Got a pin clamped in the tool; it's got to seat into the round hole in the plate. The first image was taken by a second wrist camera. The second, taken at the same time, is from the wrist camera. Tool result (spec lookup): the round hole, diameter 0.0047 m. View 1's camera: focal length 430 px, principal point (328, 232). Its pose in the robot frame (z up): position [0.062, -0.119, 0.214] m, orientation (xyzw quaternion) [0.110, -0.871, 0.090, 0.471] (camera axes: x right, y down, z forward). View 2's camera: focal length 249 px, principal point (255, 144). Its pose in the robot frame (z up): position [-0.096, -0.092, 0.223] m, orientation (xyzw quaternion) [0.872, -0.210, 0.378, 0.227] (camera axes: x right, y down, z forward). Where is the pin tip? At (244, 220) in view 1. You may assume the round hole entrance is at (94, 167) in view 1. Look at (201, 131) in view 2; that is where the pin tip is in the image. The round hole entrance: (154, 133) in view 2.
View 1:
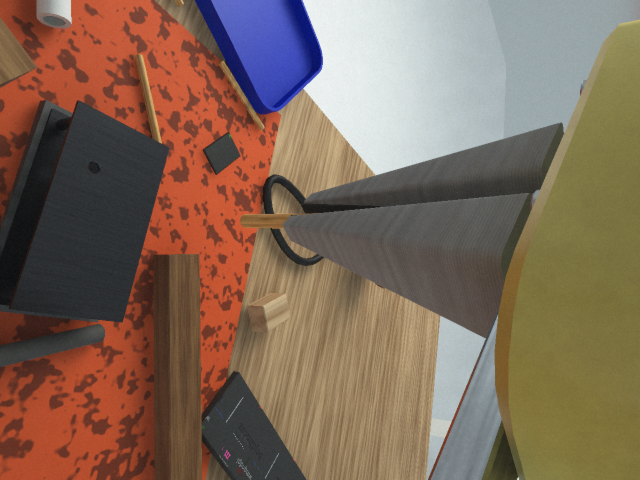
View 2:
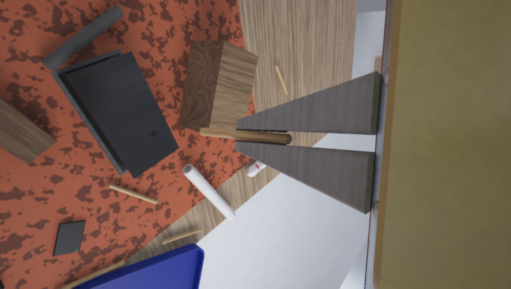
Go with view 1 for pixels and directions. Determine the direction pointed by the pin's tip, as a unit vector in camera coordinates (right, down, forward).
[-0.76, -0.02, 0.65]
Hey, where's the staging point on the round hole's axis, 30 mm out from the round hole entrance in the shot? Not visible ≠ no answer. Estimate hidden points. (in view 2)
(173, 139)
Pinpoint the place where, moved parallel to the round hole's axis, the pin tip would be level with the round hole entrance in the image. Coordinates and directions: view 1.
(97, 220)
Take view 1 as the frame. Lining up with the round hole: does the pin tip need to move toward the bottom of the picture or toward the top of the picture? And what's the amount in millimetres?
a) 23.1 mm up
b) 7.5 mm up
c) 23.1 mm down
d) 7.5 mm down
a
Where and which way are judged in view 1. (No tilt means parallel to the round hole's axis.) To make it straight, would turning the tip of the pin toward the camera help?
Yes
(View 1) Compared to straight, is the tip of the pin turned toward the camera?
No
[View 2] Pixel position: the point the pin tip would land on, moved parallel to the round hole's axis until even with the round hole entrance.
(133, 114)
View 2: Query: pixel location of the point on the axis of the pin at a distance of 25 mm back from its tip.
(236, 134)
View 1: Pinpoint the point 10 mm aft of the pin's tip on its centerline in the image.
(265, 221)
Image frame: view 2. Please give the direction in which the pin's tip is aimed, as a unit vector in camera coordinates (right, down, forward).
[-0.79, -0.09, 0.60]
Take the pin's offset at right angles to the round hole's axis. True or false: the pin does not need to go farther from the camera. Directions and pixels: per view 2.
False
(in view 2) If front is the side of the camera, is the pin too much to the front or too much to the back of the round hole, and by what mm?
Too much to the front, 21.0 mm.
